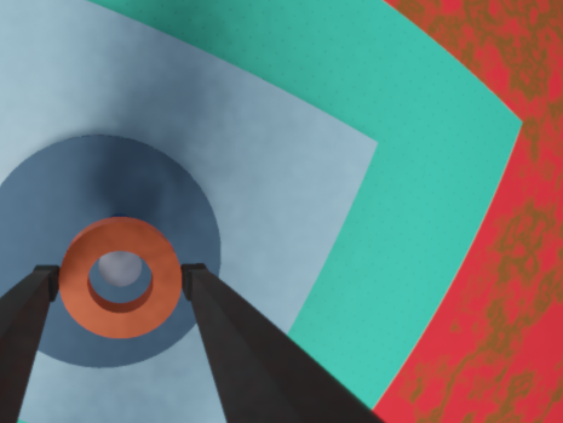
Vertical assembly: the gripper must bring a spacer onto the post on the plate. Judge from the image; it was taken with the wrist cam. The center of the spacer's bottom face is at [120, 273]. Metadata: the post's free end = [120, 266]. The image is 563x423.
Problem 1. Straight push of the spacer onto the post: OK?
Yes. It's lined up and straight, so push it straight on.

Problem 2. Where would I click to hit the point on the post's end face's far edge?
[120, 286]

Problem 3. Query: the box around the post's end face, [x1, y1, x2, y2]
[98, 245, 141, 286]

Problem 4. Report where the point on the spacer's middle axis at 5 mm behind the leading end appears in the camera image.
[120, 278]

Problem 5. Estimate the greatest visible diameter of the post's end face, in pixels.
43

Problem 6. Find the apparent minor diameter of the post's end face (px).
41

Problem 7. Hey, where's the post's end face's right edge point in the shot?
[141, 265]

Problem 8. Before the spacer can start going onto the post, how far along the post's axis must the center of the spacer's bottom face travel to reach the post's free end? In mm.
7 mm

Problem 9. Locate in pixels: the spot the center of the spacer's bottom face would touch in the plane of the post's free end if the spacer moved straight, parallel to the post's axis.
[120, 268]

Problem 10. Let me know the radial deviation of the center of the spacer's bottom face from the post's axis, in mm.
1
